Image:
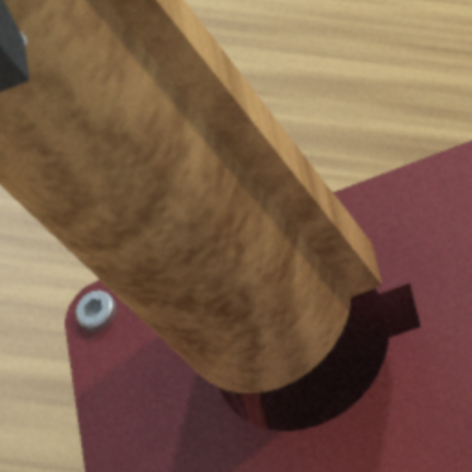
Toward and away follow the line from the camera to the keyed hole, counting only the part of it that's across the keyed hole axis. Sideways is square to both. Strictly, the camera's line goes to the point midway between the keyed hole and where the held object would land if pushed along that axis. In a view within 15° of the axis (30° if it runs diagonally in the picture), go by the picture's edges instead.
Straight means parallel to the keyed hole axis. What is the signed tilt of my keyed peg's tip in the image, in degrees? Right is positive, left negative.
2°

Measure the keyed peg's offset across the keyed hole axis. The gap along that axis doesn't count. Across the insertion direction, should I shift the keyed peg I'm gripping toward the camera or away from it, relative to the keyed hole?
I should shift it toward the camera.

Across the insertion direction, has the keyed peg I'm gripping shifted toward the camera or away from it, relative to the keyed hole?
It has shifted away from the camera.
